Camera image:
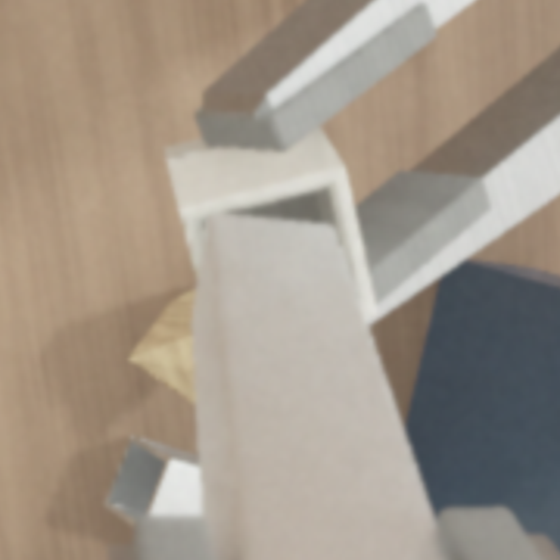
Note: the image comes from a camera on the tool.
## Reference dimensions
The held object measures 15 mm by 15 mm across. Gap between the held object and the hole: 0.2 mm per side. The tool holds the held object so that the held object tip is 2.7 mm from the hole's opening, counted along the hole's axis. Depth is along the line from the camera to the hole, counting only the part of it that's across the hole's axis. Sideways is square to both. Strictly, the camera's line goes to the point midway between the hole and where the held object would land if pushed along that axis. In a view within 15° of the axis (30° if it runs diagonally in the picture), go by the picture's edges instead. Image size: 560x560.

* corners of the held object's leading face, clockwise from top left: (207, 212), (337, 225), (316, 344), (190, 330)

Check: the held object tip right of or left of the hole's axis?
left

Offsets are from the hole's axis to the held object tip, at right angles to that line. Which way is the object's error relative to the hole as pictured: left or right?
Left
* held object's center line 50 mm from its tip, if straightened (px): (334, 477)

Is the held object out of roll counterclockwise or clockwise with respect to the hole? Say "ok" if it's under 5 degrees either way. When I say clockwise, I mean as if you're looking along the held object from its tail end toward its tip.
clockwise
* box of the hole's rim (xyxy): [201, 188, 356, 338]
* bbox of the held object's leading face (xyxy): [190, 212, 337, 344]
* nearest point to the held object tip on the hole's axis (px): (282, 272)
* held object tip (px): (262, 279)
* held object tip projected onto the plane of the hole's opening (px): (259, 271)
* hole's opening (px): (279, 264)
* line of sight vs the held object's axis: 20 degrees
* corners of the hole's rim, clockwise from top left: (201, 222), (330, 188), (356, 306), (230, 338)
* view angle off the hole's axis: 21 degrees

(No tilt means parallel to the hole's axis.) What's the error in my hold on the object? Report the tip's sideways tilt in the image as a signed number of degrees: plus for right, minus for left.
3°

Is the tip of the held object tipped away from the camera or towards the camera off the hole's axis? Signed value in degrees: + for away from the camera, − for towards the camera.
2
